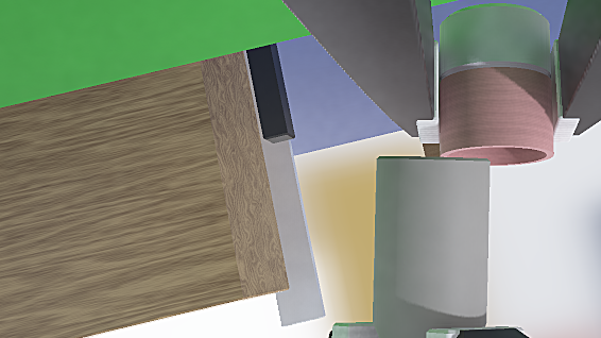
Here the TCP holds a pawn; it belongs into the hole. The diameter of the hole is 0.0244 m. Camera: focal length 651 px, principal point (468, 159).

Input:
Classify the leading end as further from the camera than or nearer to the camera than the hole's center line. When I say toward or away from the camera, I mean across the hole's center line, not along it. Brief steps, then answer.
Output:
Leading end at (433, 157), hole at (496, 156)
Gap along the axis ≈ 6.8 mm
Pushed straight in, it lands at (433, 122)
Its miss has a component of 34.8 px nearer to the camera
Scale that way ≈ 0.93 px/mm
Offset = 34.8 / 0.93 = 37.4 mm
Answer: Nearer

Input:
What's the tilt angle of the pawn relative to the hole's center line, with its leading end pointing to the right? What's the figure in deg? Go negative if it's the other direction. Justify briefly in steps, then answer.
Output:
Leading end at (433, 157)
30 mm back along its center line: (429, 319)
If it were straight, that would be at (434, 323)
The difference has a component of 5.7 px to the left
At about 5.51 px/mm, that's 5.7 / 5.51 = 1.0 mm
Its rear end leans asin(1.0 / 30) = 2° that way, so its leading end points to the right
Answer: 2

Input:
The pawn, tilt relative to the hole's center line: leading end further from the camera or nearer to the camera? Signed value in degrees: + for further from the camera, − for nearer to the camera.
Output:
-9

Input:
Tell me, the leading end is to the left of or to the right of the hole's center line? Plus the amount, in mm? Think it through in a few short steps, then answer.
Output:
Leading end at (433, 157), hole at (496, 156)
Gap along the axis ≈ 6.8 mm
Pushed straight in, it lands at (433, 122)
Its miss has a component of 61.7 px to the left
Scale that way ≈ 4.63 px/mm
Offset = 61.7 / 4.63 = 13.3 mm
Answer: Left, 13.3 mm
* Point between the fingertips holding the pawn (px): (426, 325)
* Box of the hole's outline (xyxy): [447, 147, 546, 164]
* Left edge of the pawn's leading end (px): (379, 156)
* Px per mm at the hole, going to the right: 4.1
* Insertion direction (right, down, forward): [-0.01, -0.98, 0.17]
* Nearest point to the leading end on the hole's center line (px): (497, 184)
